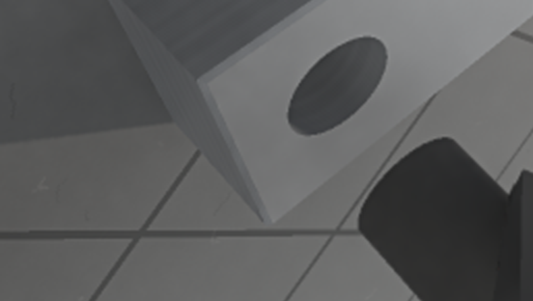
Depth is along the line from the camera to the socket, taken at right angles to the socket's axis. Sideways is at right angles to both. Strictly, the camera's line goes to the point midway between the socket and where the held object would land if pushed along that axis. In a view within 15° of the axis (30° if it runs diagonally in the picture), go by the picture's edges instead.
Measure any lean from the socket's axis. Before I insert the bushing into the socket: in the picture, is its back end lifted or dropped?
Dropped

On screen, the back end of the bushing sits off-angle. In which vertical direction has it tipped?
Down

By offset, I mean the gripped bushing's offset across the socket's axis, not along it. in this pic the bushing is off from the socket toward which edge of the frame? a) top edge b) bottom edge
b

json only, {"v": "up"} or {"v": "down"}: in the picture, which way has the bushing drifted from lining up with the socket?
{"v": "down"}
